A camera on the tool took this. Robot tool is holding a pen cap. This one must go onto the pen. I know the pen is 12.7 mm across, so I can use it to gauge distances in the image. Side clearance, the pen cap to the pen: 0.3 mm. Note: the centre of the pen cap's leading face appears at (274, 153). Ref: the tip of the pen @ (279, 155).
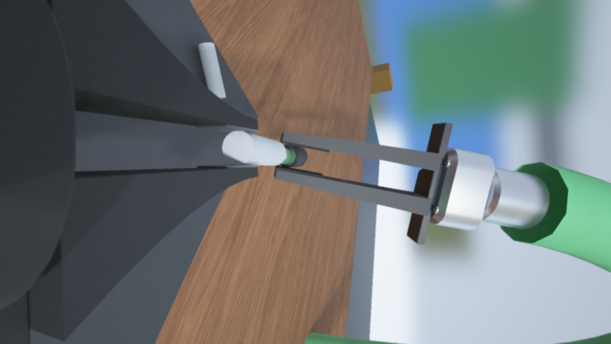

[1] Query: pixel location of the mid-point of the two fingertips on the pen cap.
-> (245, 148)
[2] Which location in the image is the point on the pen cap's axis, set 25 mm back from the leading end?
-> (260, 151)
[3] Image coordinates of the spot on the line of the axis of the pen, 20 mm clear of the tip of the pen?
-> (267, 155)
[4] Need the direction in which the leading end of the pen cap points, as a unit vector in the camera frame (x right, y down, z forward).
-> [0.21, -0.02, 0.98]
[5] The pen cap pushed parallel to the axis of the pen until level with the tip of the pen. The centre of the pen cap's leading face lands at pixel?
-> (278, 153)
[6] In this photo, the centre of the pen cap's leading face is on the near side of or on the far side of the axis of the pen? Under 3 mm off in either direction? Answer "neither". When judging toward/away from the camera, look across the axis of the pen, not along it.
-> neither
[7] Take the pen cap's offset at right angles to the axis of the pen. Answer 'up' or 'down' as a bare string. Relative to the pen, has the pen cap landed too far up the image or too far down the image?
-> up
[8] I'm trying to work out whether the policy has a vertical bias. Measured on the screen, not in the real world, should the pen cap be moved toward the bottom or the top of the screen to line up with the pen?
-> Bottom
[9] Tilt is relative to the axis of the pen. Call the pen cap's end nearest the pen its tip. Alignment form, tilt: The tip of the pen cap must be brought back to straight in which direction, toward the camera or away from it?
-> The tip must be brought back 2.6° toward the camera.
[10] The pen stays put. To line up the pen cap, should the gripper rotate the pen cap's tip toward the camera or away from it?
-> Rotate the tip 2.6° toward the camera.
